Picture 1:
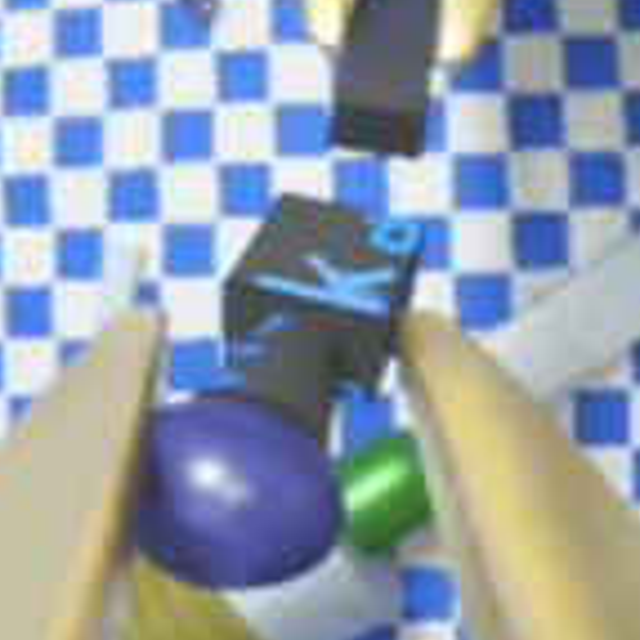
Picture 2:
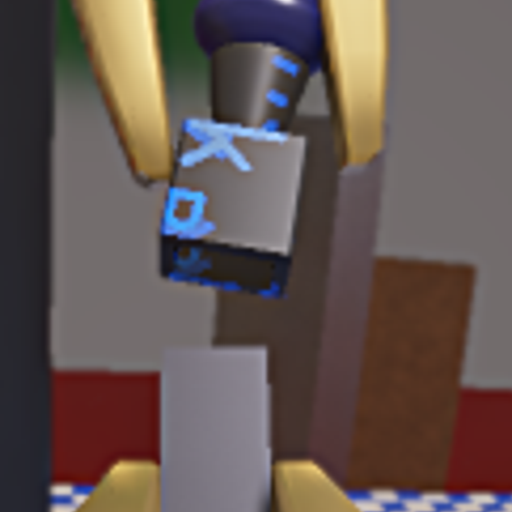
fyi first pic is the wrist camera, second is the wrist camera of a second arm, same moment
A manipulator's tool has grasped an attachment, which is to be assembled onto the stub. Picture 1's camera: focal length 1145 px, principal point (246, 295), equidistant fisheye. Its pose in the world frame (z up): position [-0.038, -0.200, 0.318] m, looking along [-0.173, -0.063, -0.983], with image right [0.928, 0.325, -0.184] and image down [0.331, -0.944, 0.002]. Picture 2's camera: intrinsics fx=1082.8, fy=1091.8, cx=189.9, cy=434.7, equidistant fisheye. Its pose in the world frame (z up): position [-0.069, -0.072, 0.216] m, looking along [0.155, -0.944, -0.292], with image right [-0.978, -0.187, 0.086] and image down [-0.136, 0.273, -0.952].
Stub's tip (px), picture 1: (377, 132)
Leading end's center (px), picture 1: (347, 248)
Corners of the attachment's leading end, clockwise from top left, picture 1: (279, 186), (427, 220), (413, 307), (273, 273)
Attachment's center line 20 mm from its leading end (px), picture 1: (290, 362)
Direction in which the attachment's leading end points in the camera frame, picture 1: [0.33, -0.56, 0.76]
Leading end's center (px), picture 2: (223, 268)
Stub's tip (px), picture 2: (213, 361)
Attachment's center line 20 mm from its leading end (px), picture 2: (247, 133)
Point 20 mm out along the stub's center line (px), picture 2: (211, 211)
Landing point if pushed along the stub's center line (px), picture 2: (224, 382)
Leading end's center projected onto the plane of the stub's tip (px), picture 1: (360, 166)
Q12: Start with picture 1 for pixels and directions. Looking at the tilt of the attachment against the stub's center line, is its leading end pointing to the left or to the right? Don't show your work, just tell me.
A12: Right
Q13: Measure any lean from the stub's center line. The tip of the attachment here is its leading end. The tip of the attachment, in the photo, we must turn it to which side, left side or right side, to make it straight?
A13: left
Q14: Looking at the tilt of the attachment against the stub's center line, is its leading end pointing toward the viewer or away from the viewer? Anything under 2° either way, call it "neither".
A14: Away
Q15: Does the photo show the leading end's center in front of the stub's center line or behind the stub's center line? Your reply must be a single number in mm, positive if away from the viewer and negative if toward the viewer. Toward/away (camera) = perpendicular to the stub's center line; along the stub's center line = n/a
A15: 5
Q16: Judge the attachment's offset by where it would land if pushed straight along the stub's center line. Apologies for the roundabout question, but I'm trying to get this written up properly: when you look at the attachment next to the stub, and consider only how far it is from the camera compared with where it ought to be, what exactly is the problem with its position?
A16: It's too far from the camera
